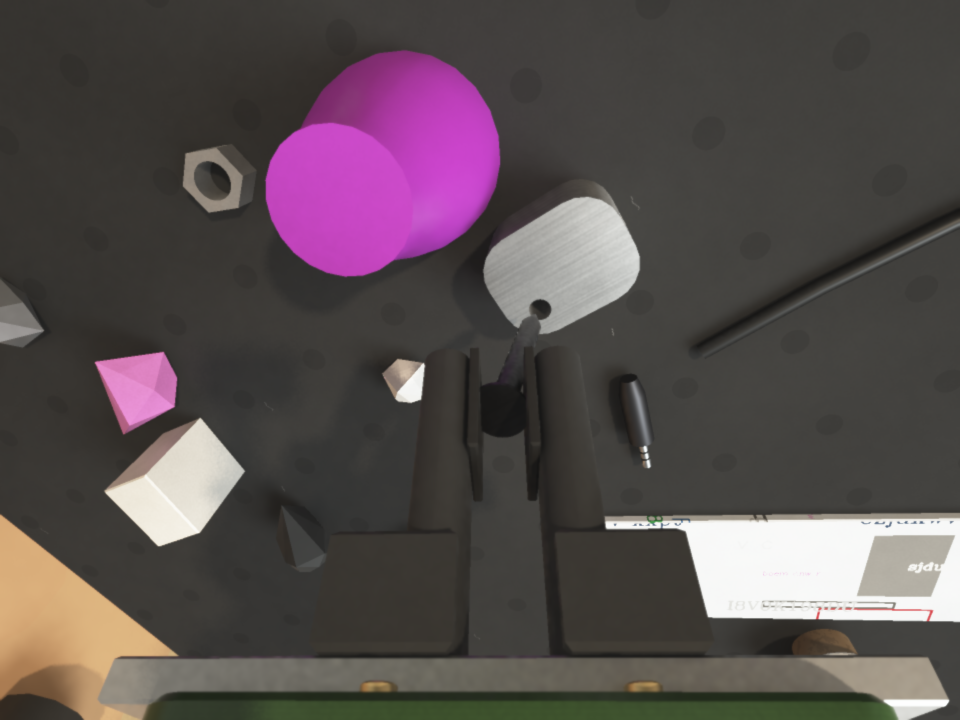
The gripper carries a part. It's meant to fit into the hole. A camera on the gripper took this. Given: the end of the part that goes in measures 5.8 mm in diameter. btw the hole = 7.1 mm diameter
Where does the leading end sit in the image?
(534, 315)

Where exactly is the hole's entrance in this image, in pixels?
(540, 309)

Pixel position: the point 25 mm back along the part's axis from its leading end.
(521, 350)

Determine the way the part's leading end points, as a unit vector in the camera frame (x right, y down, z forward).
[0.22, -0.43, 0.87]

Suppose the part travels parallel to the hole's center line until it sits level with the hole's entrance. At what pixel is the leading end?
(535, 300)

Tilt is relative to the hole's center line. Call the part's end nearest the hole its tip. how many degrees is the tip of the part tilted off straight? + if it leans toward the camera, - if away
-3°

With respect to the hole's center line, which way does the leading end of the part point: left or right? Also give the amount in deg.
7° right

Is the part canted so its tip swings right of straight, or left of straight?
Right

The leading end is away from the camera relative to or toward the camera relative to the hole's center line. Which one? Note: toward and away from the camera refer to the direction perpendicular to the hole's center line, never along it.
toward

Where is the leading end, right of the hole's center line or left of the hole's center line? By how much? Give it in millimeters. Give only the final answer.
2 mm left
